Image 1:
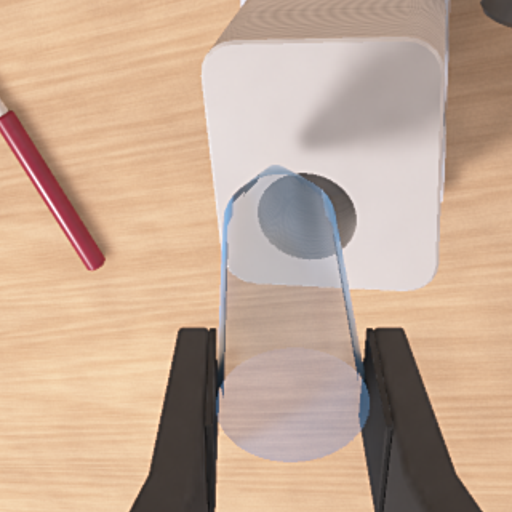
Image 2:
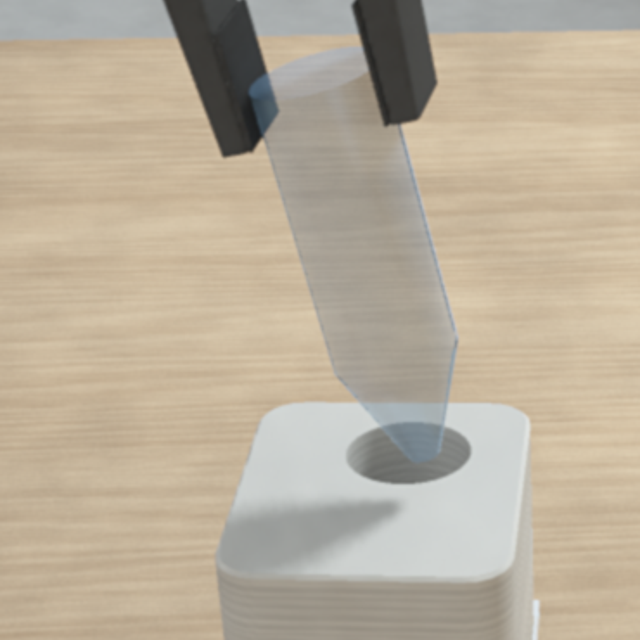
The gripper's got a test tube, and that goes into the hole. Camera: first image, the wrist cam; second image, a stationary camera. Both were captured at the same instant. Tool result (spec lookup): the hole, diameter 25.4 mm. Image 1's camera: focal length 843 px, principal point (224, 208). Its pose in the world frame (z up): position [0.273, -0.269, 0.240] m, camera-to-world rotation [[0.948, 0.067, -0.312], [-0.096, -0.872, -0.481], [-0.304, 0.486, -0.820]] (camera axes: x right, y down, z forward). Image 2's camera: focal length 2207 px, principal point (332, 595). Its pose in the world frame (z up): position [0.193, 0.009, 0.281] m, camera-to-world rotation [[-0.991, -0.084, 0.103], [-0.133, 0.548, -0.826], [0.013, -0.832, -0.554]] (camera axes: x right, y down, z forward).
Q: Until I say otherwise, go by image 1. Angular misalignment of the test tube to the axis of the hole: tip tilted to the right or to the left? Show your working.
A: Tip at (275, 175)
50 mm back along its center line: (285, 303)
If it were straight, that would be at (228, 298)
The difference has a component of 55.1 px to the right
At about 5.39 px/mm, that's 55.1 / 5.39 = 10.2 mm
Its rear end leans asin(10.2 / 50) = 12° that way, so its tip points to the left
Answer: left

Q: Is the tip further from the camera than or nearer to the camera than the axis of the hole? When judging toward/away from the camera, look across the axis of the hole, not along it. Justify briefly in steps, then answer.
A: Image 1: tip at (275, 175), hole at (306, 217)
Image 2: tip at (424, 454), hole at (408, 452)
Let g be the gap along the axis, d the offset away from image 1's camera, and s the offset to the right in image 1
s ≈ -10.4 mm
In image 1 it looks -7.4 mm out along the axis: 0.52 g + 0.85 d + 0.04 s = -7.4
In image 2 it looks -0.5 mm out along the axis: 0.87 g + 0.44 d + 0.22 s = -0.5
Solving: g = 9.0 mm, d = -13.7 mm
Answer: nearer

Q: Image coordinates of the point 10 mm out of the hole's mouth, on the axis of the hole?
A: (300, 238)

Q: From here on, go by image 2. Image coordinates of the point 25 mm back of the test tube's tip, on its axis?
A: (391, 338)

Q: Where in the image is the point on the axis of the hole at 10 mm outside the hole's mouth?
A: (406, 408)

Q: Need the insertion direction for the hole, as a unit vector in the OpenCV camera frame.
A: [0.07, 0.84, 0.54]

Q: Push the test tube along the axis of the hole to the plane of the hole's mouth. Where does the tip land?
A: (426, 494)

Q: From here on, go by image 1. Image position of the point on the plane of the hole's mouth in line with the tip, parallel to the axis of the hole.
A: (282, 159)

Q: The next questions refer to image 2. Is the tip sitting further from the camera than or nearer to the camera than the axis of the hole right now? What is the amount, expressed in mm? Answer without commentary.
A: 16.9 mm nearer

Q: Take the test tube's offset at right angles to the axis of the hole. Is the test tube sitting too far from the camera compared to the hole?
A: No
